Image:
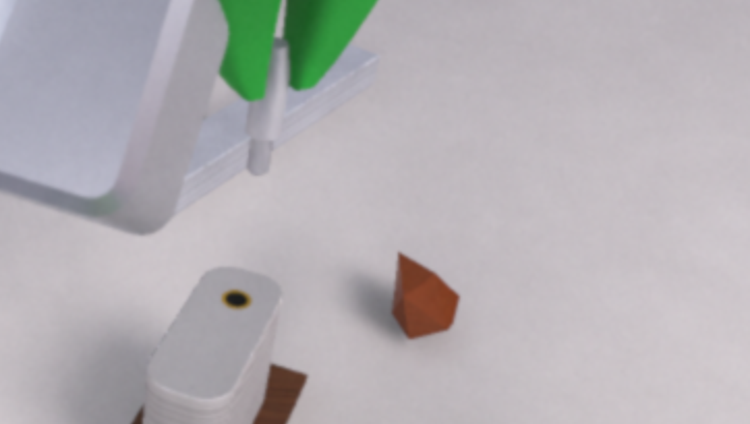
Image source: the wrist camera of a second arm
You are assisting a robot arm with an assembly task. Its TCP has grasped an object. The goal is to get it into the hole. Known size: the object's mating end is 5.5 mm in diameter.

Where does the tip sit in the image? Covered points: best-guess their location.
[257, 171]
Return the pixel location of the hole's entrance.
[236, 299]
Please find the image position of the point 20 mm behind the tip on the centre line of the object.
[268, 96]
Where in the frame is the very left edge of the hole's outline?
[225, 298]
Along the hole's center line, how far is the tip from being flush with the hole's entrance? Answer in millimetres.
41.8 mm
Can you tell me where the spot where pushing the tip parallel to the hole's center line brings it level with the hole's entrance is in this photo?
[238, 302]
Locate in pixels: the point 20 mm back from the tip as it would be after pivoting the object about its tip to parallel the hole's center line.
[268, 96]
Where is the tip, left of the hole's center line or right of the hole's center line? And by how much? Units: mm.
0.8 mm right
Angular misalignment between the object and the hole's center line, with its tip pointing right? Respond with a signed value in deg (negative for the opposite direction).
0.0
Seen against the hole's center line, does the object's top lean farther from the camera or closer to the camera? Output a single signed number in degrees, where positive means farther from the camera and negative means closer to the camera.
0.0
